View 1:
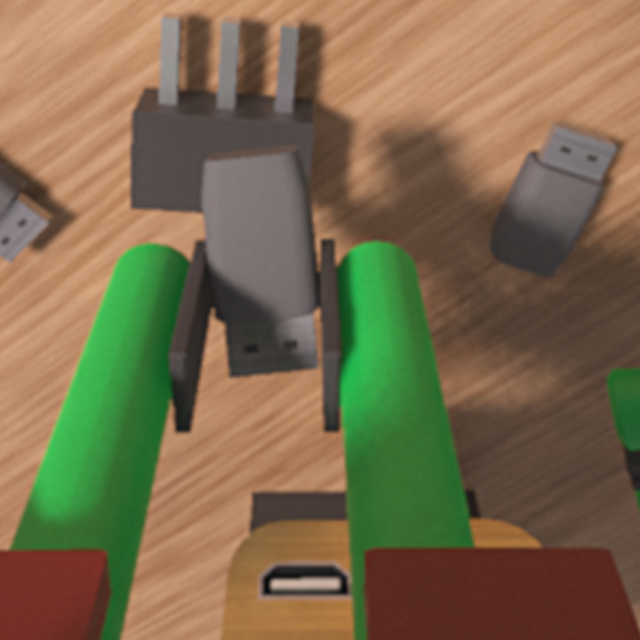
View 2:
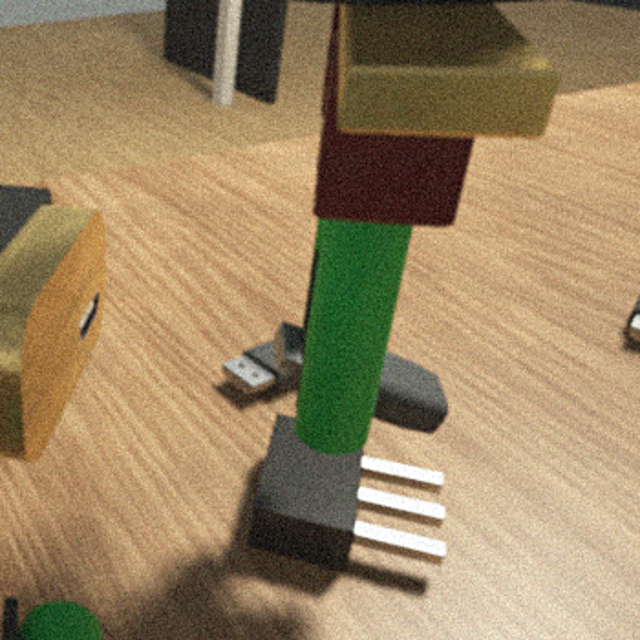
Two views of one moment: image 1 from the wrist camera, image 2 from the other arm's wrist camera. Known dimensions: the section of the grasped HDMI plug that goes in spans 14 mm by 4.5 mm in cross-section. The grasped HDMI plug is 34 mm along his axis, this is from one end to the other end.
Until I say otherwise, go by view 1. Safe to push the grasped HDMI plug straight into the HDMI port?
No. Swing the grasped HDMI plug's tail end 5° right and 19° closer to the camera, pivoting on its tip. Move the grasped HDMI plug 4.5 mm right and 4.2 mm closer to the camera. Then guide it straight in.
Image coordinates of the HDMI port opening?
(305, 580)
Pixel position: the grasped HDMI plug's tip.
(274, 368)
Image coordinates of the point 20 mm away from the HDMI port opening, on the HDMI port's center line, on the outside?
(304, 486)
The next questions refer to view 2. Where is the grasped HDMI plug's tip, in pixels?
(278, 346)
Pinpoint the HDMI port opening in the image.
(89, 316)
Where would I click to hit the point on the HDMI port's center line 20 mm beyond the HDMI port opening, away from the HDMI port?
(183, 328)
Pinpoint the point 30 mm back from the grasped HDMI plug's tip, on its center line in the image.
(414, 397)
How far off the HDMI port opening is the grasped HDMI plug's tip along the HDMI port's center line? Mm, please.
39.0 mm
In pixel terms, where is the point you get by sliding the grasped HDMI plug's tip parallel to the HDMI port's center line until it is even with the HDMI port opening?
(95, 322)
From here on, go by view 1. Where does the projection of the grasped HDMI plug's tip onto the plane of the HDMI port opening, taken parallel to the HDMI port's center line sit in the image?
(278, 555)
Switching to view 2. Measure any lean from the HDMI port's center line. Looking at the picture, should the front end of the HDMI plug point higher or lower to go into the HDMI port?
lower
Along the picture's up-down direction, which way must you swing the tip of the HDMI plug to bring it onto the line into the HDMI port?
Downward
